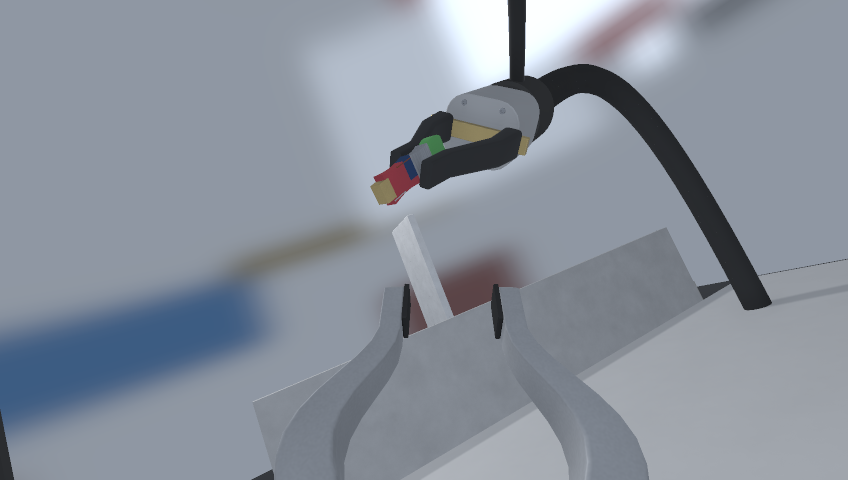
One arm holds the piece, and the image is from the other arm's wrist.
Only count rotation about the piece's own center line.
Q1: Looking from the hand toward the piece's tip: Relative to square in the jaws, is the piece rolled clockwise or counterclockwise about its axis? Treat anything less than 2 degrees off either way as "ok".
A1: Clockwise
